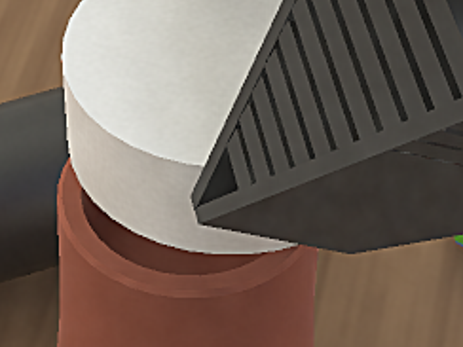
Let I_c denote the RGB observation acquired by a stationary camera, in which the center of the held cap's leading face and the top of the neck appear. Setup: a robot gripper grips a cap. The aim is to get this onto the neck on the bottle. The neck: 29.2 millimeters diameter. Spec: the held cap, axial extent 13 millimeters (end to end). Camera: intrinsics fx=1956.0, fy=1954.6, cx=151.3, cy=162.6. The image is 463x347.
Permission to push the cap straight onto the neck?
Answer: Not yet. Shift the cap 4.2 mm left and 0.7 mm to the far side. Then push it straight on.
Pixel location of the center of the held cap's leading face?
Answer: [230, 136]
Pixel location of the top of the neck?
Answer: [189, 192]
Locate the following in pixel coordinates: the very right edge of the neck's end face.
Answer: [317, 197]
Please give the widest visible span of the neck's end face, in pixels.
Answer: 255 px
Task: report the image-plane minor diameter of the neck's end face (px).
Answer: 187 px
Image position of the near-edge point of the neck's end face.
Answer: [185, 290]
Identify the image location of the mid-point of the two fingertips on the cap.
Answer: [234, 93]
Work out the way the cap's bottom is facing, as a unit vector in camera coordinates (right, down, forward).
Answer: [0.02, 0.71, 0.71]
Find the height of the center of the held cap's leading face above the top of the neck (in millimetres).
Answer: 9.7 mm
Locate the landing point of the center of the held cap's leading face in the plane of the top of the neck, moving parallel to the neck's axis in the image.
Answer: [227, 198]
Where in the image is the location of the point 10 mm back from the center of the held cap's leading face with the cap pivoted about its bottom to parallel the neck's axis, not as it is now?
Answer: [234, 68]
